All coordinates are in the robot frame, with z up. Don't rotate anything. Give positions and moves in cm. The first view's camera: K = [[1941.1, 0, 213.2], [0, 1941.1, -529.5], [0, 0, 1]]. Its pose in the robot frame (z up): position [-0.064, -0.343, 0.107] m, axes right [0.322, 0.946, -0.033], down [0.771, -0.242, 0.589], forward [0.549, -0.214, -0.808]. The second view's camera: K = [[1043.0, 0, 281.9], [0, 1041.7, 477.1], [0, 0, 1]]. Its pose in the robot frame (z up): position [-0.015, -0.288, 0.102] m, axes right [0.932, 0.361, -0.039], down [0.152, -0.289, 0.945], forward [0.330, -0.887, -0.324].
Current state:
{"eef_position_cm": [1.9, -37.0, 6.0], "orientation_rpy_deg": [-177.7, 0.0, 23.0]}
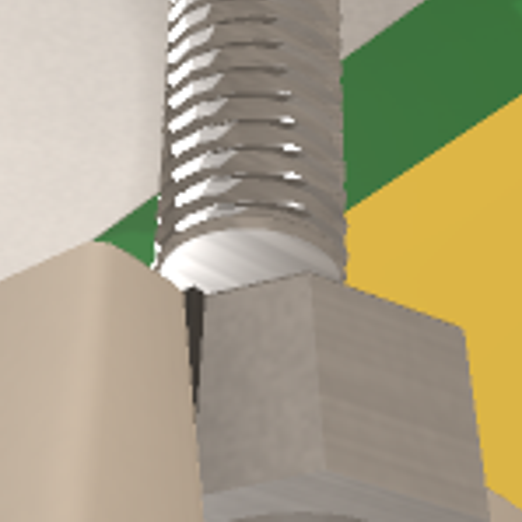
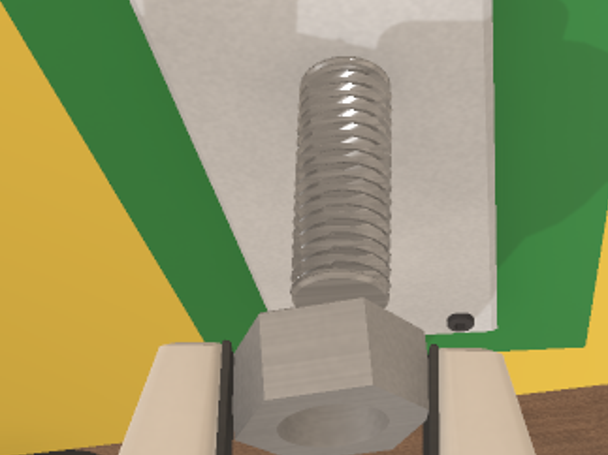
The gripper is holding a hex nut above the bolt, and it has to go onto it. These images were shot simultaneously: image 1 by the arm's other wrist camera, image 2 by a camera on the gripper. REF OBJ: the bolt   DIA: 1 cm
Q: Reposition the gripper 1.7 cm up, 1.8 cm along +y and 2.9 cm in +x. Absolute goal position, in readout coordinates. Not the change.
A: [4.8, -35.2, 7.7]

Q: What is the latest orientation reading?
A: [-177.7, 0.0, 23.0]
